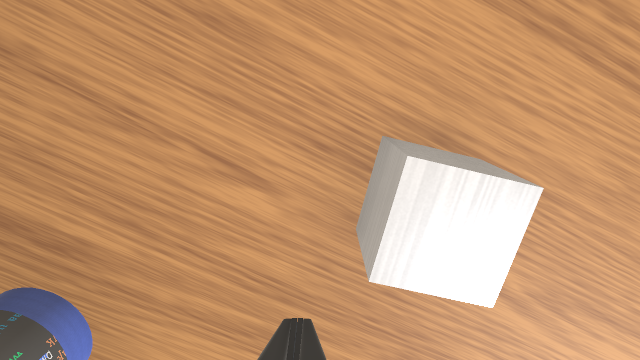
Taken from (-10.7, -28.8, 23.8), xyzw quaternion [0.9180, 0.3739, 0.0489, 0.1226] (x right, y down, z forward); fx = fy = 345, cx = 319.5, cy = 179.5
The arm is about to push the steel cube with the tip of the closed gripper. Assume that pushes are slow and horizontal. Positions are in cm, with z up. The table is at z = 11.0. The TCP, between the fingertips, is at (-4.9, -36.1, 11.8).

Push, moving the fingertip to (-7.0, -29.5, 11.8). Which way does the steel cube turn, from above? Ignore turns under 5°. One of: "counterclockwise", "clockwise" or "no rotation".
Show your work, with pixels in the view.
The push goes from (297, 322) to (381, 174).
In the view, it goes mostly up.
The center of mass is at (431, 212). Projected to the push's height, it's at (421, 201).
The push's line passes left of the center of mass.
Pushing up, left of the center of mass, turns it clockwise.
Answer: clockwise

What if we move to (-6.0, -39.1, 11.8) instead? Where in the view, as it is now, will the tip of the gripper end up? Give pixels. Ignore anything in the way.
(228, 349)

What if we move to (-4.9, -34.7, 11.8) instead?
(322, 300)
